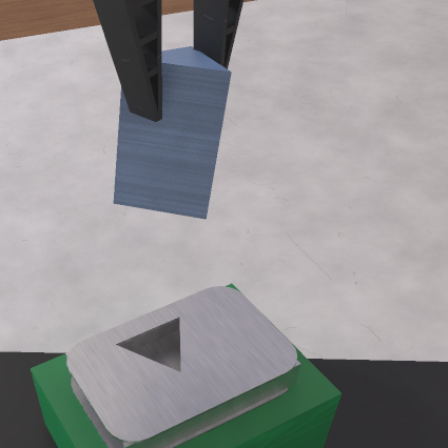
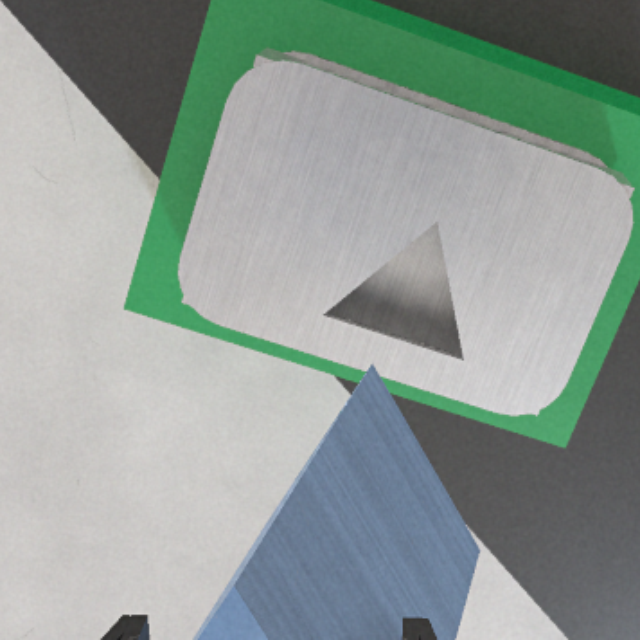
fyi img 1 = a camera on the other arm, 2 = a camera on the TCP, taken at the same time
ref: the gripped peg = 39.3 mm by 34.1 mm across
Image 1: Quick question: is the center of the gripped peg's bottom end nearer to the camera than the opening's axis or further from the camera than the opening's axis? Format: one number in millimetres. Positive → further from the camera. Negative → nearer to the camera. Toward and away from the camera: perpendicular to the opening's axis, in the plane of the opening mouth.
2.5

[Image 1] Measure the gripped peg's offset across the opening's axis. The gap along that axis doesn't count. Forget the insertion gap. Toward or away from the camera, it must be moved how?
Toward the camera

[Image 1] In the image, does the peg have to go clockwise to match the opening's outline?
Yes.

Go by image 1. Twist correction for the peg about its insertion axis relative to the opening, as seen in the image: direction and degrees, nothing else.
clockwise 18°

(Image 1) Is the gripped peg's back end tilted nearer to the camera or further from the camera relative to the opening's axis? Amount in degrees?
Further, 11°

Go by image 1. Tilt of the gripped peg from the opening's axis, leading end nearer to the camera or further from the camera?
Nearer

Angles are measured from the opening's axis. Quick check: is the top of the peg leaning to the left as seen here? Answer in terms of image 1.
No.

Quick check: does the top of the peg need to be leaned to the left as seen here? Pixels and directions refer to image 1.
Yes.
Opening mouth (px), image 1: (158, 343)
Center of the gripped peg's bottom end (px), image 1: (164, 200)
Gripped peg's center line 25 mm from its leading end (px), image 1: (171, 141)
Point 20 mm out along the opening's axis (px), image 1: (157, 317)
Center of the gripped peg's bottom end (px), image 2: (372, 479)
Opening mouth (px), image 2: (408, 300)
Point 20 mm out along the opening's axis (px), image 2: (406, 330)
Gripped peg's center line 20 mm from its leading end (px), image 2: (336, 551)
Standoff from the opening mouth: 87.6 mm
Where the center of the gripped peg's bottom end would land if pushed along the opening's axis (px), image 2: (391, 295)
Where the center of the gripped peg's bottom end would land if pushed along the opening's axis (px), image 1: (165, 340)
